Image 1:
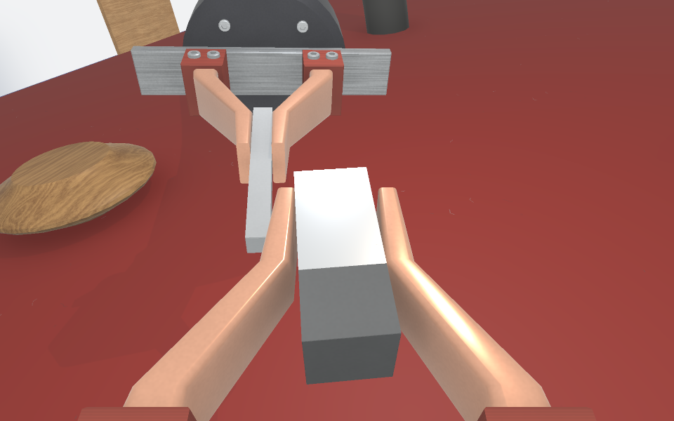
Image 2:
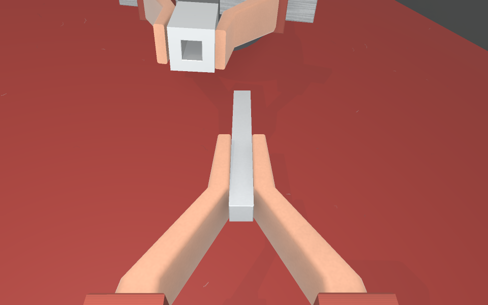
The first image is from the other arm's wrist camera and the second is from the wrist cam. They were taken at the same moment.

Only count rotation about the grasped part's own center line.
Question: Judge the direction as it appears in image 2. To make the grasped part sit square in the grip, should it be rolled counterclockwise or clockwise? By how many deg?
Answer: 0°
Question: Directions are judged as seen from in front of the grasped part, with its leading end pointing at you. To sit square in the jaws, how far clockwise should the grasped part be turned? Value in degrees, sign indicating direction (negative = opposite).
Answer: 0
